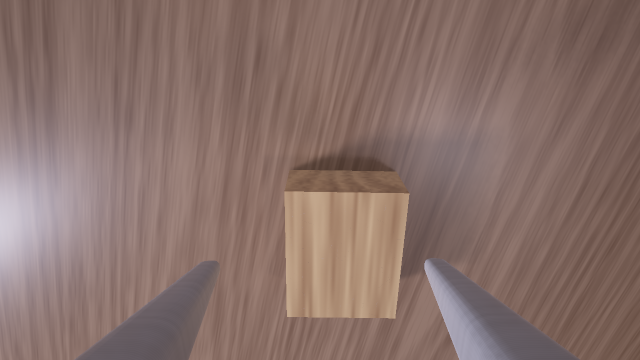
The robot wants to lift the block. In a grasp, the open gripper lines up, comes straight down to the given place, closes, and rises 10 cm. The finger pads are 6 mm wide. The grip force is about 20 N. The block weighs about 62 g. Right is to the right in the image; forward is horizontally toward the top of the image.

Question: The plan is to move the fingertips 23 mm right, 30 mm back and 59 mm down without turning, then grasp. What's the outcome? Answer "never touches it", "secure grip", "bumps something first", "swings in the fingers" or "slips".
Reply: bumps something first
